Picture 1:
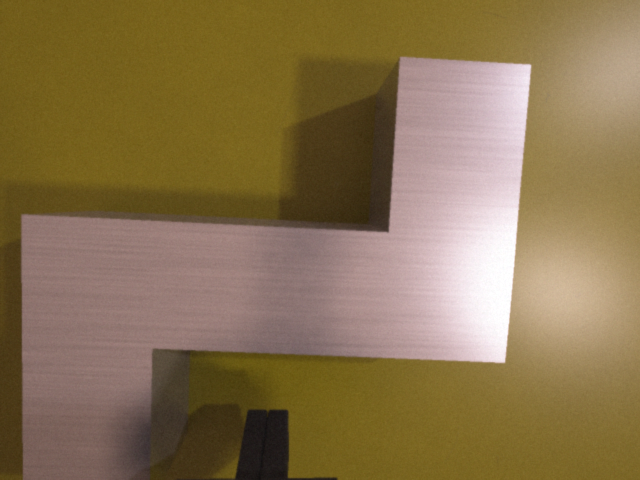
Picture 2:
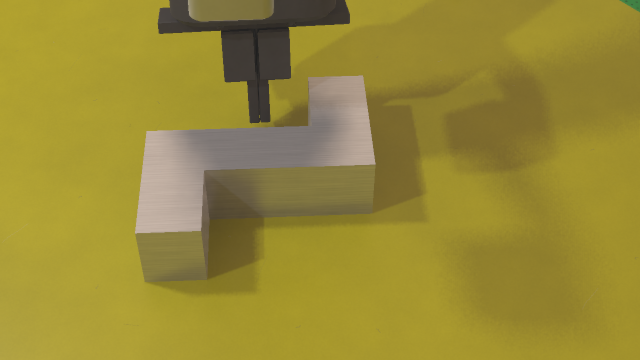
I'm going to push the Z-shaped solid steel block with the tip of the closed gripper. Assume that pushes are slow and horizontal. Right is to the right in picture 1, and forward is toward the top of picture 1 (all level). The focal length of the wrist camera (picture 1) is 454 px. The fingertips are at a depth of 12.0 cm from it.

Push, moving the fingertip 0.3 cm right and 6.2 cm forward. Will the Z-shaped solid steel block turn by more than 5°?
No

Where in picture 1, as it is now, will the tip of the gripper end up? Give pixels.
[278, 197]

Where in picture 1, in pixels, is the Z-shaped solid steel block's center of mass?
[275, 277]

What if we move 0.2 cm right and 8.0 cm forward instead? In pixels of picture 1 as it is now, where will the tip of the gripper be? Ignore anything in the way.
[274, 127]
